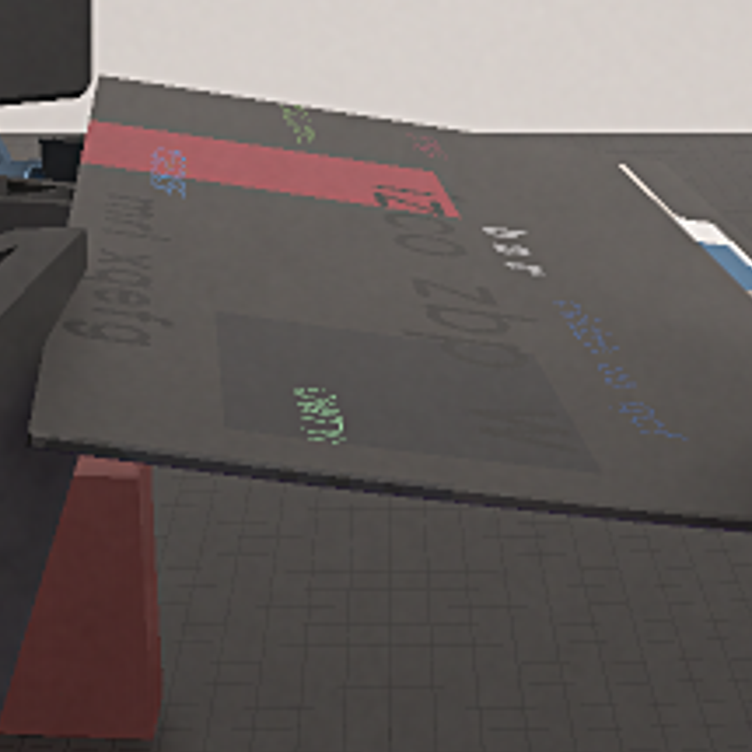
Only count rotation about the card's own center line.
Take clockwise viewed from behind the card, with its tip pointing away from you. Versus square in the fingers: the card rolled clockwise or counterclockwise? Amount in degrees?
clockwise, 10°
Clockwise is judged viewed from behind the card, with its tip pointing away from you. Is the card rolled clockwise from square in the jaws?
yes
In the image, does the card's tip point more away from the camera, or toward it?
away
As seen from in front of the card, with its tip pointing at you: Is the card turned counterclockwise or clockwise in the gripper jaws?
counterclockwise
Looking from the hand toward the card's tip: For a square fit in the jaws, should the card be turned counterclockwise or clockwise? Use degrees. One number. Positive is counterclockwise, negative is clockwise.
10
